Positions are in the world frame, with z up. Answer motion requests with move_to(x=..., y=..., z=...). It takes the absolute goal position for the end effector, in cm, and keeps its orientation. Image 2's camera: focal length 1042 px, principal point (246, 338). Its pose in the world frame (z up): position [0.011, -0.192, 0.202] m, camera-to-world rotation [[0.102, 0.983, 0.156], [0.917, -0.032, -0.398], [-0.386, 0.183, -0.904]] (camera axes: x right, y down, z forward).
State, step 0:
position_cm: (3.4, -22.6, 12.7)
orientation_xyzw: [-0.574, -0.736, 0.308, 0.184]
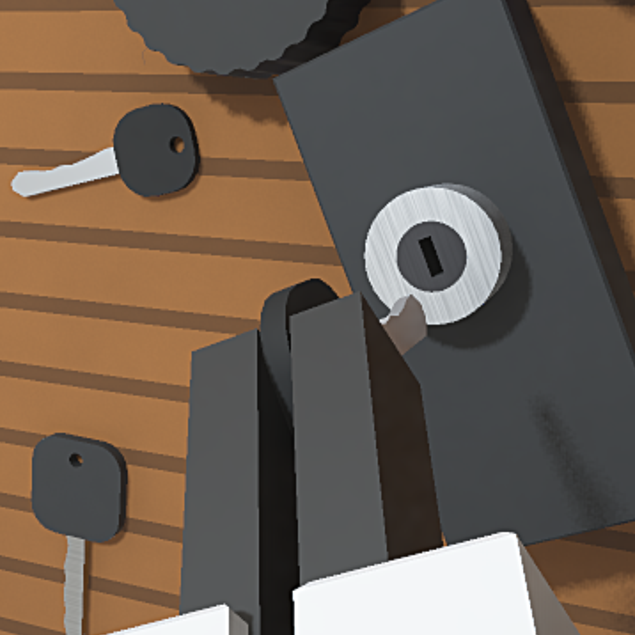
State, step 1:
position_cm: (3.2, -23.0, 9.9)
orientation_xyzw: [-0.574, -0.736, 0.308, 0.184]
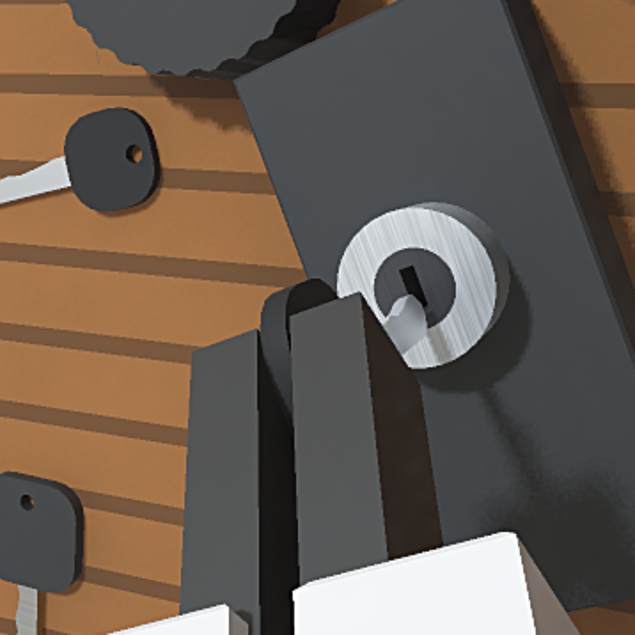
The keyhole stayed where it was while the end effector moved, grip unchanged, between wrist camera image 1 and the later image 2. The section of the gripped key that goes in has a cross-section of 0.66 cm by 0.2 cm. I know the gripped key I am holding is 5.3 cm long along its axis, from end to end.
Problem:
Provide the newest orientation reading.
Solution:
[-0.574, -0.736, 0.308, 0.184]
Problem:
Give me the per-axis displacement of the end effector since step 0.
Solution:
(-0.2, -0.4, -2.8)
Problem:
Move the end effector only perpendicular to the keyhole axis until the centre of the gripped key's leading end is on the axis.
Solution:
move_to(x=2.9, y=-23.1, z=9.9)
